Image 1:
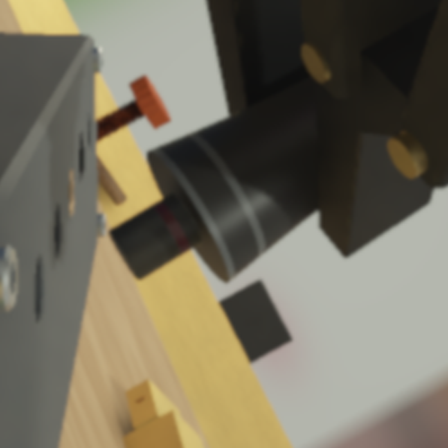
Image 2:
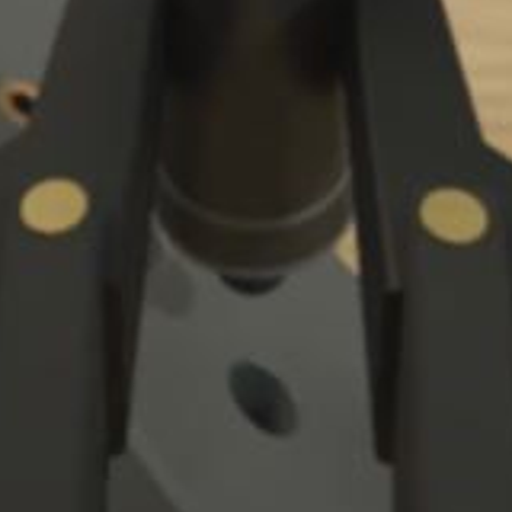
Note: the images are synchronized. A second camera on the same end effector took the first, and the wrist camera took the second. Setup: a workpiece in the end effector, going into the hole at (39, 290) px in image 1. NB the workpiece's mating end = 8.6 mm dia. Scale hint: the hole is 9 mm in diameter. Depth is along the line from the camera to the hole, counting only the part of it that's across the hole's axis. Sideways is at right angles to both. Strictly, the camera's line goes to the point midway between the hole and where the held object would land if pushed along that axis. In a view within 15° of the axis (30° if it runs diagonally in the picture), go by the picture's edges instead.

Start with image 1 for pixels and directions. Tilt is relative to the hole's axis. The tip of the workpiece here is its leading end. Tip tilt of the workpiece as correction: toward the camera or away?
As correction, the tip should be tilted 7° away from the camera.
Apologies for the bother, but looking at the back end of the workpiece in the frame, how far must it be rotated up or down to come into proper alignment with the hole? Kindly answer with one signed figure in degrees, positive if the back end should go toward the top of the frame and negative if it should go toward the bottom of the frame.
-31°
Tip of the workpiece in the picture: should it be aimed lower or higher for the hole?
higher
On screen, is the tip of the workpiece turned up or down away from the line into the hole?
down
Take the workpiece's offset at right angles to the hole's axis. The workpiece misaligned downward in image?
No
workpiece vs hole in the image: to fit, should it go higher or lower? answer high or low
low
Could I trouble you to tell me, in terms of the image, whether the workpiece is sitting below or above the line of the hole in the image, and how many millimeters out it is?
Above, 4.4 mm
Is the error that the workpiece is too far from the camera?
Yes
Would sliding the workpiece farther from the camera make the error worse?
Yes
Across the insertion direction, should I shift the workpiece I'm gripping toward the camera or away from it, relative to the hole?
I should shift it toward the camera.
